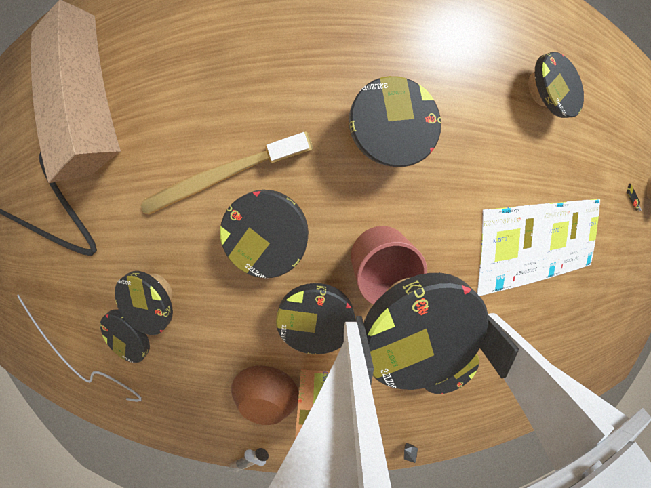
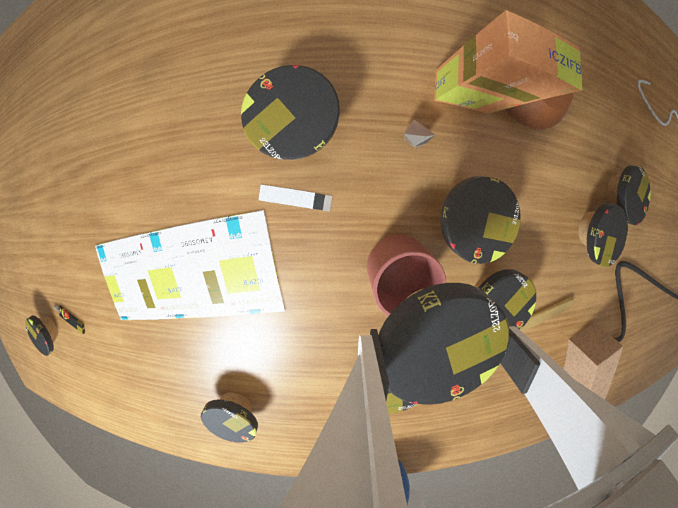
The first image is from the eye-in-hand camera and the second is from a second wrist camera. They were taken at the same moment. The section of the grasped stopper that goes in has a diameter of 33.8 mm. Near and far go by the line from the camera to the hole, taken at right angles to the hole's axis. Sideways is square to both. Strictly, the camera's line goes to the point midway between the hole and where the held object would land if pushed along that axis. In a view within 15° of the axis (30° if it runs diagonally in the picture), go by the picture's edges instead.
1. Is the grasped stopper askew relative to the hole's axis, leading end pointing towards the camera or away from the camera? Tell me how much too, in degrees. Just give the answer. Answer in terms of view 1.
0°
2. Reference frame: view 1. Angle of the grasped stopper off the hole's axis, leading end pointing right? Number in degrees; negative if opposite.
0
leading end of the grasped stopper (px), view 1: (409, 305)
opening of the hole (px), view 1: (393, 277)
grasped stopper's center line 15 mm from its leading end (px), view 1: (420, 325)
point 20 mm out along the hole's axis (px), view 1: (403, 295)
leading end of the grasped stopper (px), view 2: (427, 317)
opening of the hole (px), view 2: (410, 288)
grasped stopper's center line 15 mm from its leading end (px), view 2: (438, 337)
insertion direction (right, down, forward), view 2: [0.00, -0.31, 0.95]
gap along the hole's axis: 29.3 mm
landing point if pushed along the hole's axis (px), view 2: (410, 287)
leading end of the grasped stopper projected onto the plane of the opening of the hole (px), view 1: (393, 277)
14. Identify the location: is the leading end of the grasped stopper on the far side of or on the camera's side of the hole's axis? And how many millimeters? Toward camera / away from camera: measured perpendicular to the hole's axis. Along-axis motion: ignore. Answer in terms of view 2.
0.1 mm to the camera's side
